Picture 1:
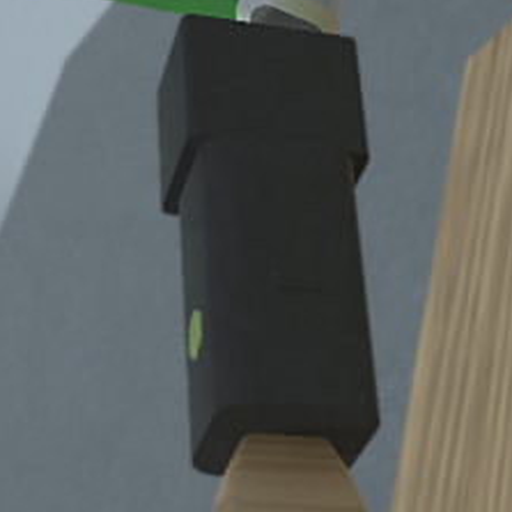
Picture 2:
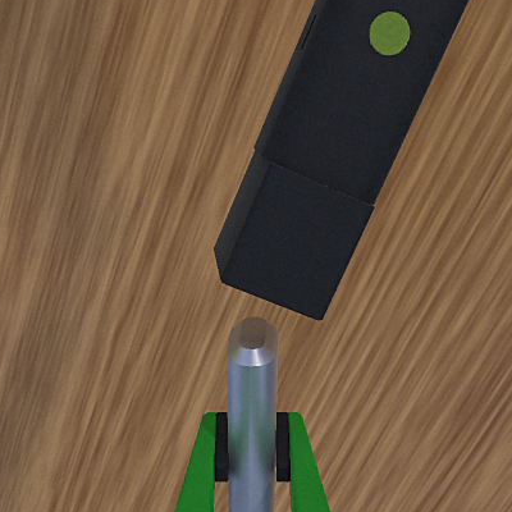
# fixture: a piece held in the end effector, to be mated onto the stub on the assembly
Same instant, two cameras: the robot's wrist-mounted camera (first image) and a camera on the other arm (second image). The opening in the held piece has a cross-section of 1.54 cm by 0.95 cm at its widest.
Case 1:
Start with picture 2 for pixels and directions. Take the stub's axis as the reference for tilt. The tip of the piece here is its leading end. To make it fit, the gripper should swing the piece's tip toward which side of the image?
Right
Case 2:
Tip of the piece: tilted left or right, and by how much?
Left by 23°
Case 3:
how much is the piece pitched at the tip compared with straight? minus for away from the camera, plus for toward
+17°
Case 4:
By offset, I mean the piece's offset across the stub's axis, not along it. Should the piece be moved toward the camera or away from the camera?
away from the camera
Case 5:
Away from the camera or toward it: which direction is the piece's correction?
Away from the camera.
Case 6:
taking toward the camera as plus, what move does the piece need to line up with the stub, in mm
-3.0 mm
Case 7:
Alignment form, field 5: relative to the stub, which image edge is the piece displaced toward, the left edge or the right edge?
Right edge
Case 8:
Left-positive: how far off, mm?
-1.7 mm
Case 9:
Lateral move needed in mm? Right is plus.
-1.7 mm
